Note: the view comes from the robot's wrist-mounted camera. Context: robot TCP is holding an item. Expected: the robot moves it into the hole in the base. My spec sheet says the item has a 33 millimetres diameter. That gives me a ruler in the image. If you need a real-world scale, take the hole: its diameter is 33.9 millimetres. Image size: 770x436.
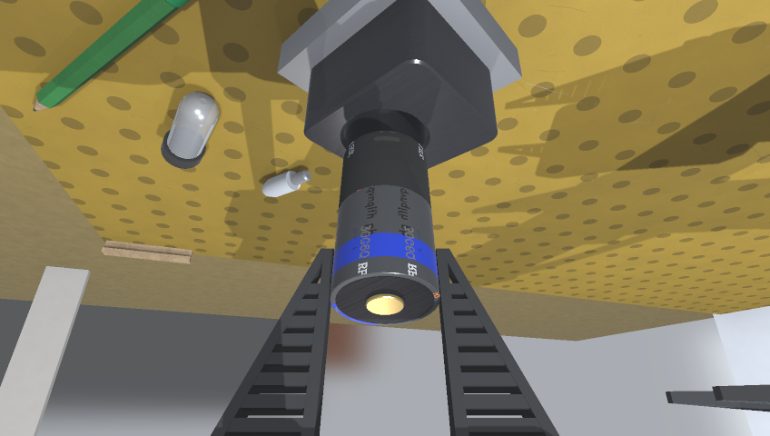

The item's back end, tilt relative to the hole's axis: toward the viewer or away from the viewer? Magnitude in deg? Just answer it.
toward, 15°
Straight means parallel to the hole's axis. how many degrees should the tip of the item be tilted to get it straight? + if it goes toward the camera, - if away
+15°
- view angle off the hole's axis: 54°
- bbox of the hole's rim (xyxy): [343, 111, 426, 161]
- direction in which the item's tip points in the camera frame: [0.00, -0.77, 0.64]
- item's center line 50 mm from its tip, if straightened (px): [383, 287]
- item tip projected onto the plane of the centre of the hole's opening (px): [385, 138]
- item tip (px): [384, 163]
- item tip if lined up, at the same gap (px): [384, 163]
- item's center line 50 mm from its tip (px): [384, 271]
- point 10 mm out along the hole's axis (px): [384, 159]
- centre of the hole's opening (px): [385, 138]
